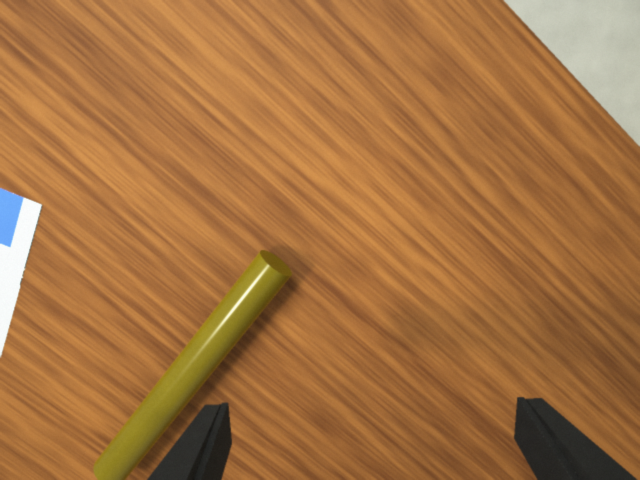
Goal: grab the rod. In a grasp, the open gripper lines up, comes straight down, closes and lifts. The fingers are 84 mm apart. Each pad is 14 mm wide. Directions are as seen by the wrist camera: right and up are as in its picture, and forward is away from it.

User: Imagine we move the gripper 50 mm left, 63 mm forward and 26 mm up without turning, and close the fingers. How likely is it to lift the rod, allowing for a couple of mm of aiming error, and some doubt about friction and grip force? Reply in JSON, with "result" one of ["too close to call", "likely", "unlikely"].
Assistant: {"result": "likely"}

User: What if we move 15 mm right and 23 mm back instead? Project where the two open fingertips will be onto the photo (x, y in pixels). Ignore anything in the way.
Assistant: [274, 457] and [614, 451]

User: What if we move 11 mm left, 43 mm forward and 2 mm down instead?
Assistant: [223, 384] and [440, 380]
